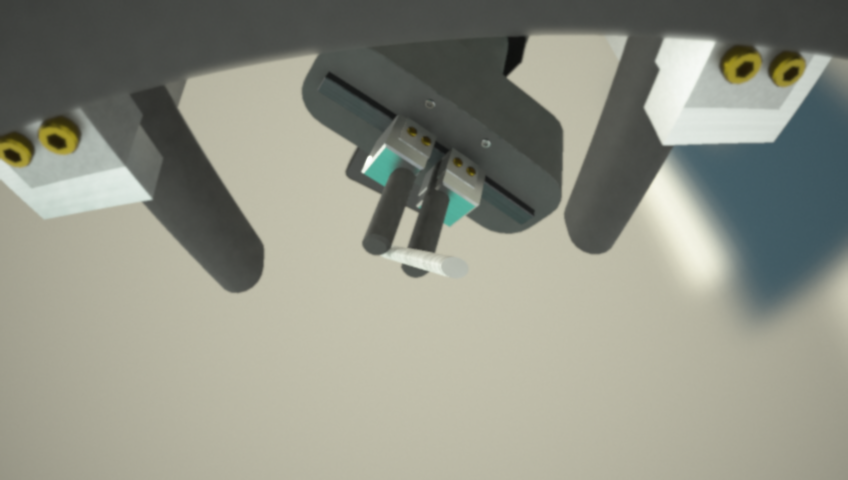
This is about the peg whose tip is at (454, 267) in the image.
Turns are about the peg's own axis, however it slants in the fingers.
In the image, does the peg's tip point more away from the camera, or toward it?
Toward

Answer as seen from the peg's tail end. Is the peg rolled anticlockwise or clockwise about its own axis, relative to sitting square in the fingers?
Clockwise

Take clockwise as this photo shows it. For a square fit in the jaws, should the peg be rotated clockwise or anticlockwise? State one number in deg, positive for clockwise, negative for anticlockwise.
17
